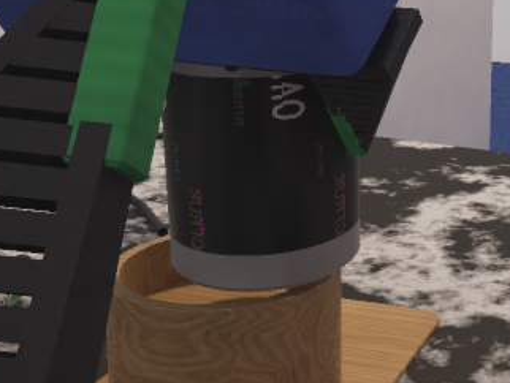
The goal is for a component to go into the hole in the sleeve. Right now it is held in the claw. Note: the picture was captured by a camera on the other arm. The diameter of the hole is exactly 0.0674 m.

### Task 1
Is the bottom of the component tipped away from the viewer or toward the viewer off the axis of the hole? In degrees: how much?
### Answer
2° away

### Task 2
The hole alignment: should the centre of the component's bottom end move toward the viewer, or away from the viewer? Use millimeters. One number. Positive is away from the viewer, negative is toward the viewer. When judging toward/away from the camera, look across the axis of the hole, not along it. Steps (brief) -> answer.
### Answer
Bottom at (268, 253), hole at (226, 262)
Gap along the axis ≈ 5.0 mm
Pushed straight in, it lands at (268, 268)
Its miss has a component of 8.6 px toward the viewer
Scale that way ≈ 1.1 px/mm
Offset = 8.6 / 1.1 = 7.8 mm
Answer: 7.8
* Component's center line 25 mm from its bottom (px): (264, 181)
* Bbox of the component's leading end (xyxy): [179, 222, 354, 291]
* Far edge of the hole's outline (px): (228, 229)
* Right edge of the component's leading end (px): (353, 245)
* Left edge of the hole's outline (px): (119, 269)
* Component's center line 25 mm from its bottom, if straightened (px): (267, 180)
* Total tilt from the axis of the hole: 3°
